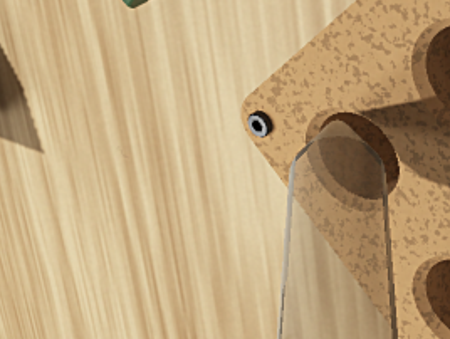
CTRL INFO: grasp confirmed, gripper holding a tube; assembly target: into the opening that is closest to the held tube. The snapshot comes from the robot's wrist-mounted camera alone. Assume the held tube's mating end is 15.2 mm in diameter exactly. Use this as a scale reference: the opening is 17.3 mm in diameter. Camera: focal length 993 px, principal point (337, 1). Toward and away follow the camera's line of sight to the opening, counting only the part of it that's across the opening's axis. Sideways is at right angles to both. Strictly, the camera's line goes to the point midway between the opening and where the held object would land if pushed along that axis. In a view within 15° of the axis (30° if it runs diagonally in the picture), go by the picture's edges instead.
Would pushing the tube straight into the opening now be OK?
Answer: Not yet. Tilt the tube's tail end 26° toward the top of the picture and 24° away from the viewer, pivoting on its leading end. Shift the tube 5.7 mm toward the bottom of the picture and 5.8 mm away from the viewer. Then slide it straight in.
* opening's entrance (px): (352, 160)
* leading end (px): (337, 129)
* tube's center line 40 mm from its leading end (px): (337, 292)
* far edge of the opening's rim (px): (326, 180)
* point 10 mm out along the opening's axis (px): (319, 188)
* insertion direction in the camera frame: [0.57, -0.35, 0.74]
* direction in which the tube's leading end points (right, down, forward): [0.00, -0.43, 0.90]
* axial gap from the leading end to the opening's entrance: 3.7 mm
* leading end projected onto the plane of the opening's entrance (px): (349, 120)
